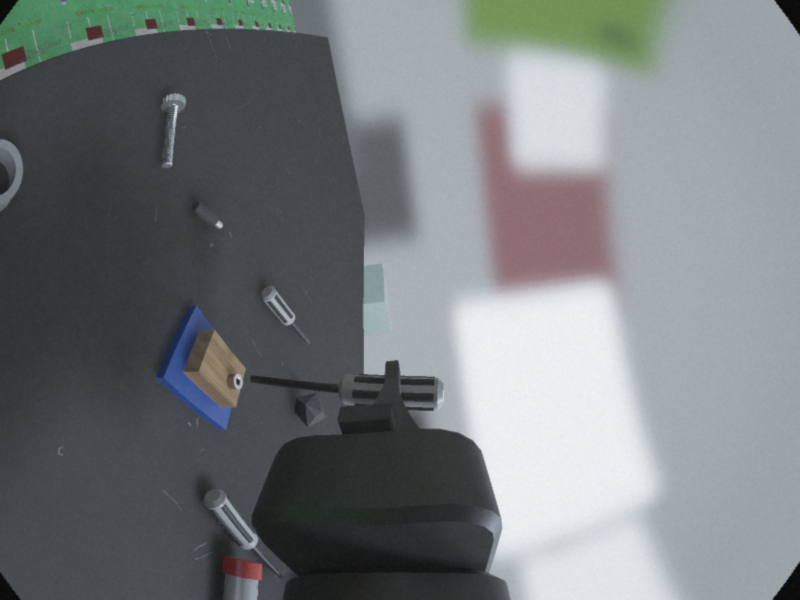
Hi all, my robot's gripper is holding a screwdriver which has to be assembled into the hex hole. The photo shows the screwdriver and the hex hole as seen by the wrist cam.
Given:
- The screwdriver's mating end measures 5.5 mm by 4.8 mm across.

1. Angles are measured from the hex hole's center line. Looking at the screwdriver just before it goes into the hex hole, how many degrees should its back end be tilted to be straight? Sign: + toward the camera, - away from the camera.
-6°
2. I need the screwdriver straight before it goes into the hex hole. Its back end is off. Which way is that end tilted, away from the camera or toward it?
Toward the camera.
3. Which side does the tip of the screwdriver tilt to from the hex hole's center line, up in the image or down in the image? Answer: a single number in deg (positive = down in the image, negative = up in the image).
-8
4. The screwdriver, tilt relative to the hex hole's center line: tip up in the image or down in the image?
up
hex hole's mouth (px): (238, 381)
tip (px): (251, 378)
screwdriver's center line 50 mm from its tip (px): (314, 386)
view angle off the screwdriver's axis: 53°
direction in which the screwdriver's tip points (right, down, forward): [-0.98, 0.01, 0.18]
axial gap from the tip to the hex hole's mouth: 11.1 mm
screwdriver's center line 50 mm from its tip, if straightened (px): (317, 374)
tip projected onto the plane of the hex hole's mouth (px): (239, 379)
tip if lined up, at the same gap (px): (251, 381)
